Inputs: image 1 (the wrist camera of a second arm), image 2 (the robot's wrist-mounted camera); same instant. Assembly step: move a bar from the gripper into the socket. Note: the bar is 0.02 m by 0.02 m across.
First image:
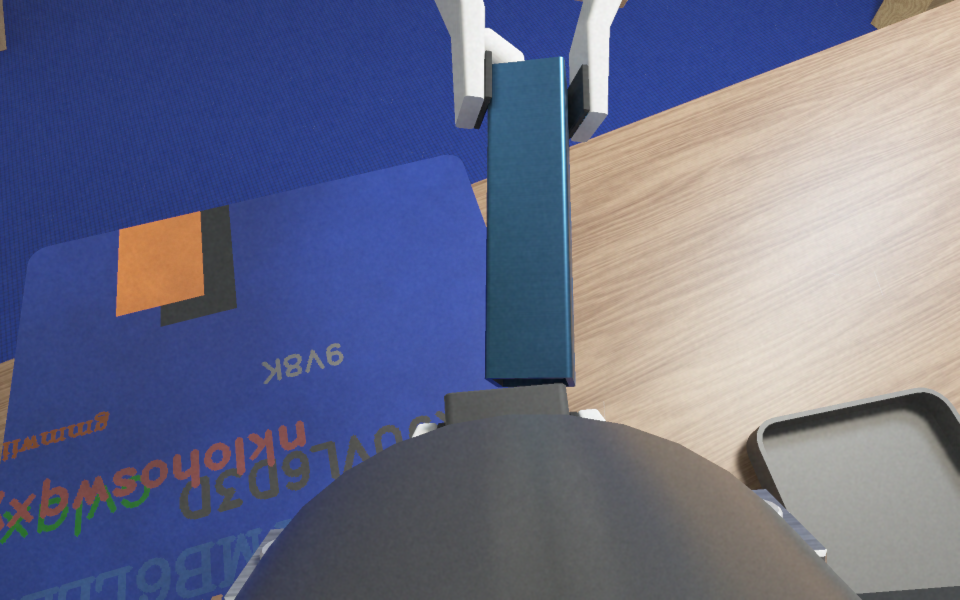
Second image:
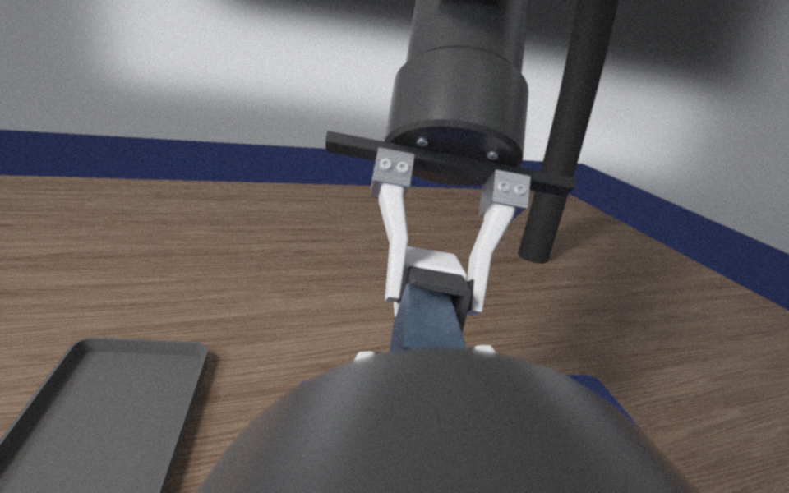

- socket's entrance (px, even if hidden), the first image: (505, 400)
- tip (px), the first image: (532, 382)
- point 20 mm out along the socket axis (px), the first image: (498, 321)
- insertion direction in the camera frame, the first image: [0.08, 0.93, -0.36]
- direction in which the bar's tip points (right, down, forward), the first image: [-0.01, 0.97, -0.25]
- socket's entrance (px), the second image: (435, 314)
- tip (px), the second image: (422, 311)
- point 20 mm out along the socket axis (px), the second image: (441, 333)
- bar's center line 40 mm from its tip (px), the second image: (423, 341)
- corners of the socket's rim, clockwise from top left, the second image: (417, 288), (464, 296), (453, 339), (407, 332)
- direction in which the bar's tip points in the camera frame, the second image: [0.04, -0.13, 0.99]
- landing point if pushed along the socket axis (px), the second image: (421, 308)
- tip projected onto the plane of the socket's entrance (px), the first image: (533, 396)
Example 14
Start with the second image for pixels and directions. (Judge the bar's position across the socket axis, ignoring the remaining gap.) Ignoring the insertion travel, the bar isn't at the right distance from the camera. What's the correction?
Move it farther from the camera.
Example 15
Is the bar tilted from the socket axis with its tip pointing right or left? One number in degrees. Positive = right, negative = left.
2
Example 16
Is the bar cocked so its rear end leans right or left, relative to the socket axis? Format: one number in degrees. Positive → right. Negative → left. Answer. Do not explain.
-2
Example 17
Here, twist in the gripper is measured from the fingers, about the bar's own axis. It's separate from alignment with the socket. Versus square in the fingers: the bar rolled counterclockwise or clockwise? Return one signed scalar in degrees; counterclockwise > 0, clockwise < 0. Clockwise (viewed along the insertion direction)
-22
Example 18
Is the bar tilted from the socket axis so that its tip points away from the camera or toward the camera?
away
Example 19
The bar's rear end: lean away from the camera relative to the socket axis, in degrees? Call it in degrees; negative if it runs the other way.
-8
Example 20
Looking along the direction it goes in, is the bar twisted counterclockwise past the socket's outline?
No.
